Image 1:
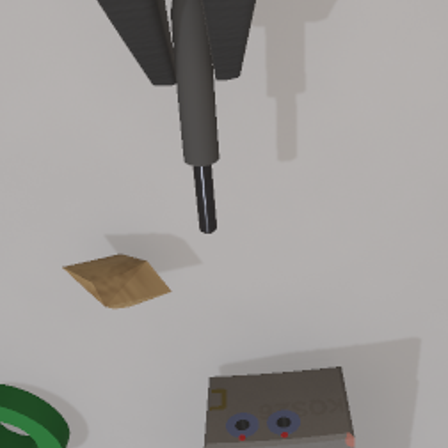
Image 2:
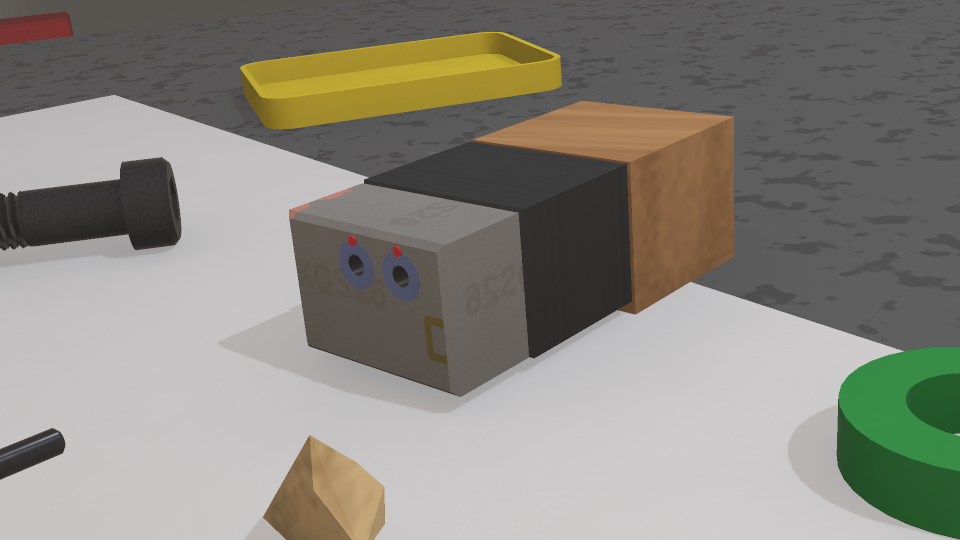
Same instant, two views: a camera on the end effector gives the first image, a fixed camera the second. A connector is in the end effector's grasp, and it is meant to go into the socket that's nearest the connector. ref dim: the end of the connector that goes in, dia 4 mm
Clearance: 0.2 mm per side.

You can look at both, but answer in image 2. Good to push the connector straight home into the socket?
Not yet. Tilt the connector's rear end 2.2 degrees down in the image and 2.3 degrees towards the camera, pivoting on its tip. Shift the connector 1.3 mm up in the image and 0.7 mm towards the camera. Then guide it straight in.
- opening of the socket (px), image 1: (242, 425)
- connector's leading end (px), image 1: (208, 230)
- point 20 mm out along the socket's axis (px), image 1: (234, 382)
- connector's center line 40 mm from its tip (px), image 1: (193, 57)
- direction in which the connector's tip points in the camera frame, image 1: [0.04, 0.94, 0.33]
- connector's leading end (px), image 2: (60, 439)
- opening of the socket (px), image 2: (400, 276)
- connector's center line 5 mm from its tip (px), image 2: (27, 453)
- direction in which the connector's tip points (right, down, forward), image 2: [0.70, -0.29, 0.66]
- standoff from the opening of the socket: 69.5 mm
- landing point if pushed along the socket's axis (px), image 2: (401, 283)
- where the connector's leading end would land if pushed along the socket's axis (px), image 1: (242, 421)
